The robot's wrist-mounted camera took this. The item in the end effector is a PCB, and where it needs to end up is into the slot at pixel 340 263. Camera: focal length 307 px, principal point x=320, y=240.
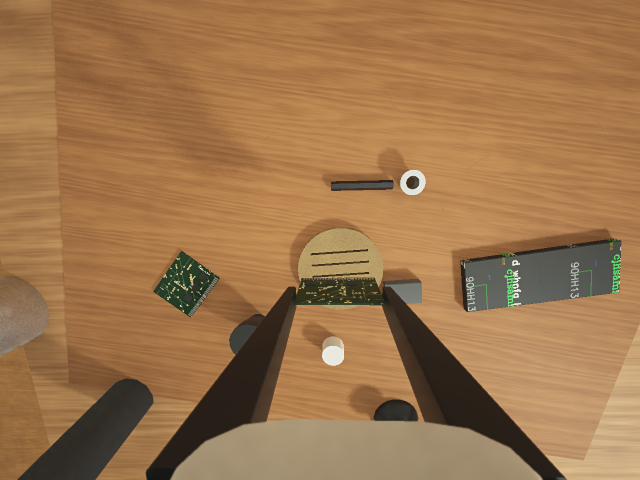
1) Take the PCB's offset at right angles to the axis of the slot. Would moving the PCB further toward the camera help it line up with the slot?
No
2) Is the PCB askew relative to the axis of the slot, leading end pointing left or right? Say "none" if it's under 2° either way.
none
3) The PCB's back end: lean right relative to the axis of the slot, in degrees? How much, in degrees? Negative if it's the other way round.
0
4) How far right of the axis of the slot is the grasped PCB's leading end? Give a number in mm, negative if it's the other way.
-2.7
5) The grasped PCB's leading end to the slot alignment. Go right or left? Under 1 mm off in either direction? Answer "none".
Right
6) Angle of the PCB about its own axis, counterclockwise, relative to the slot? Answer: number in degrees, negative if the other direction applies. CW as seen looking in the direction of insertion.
-4
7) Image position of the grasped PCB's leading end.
x=337, y=278
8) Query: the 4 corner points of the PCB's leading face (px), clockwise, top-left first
x=302, y=277, x=373, y=277, x=373, y=279, x=302, y=279
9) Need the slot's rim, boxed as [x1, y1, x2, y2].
[311, 260, 368, 266]
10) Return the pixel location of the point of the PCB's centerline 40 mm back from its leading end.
x=339, y=300
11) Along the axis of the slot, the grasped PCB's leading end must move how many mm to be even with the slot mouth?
Unclear from this far: probably 50 to 80 mm. A closer look would settle it.
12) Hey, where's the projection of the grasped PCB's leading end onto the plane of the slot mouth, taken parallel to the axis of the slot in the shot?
x=336, y=255
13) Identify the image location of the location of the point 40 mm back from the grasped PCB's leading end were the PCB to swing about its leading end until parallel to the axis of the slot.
x=339, y=300
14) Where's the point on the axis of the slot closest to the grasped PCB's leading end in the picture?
x=342, y=288
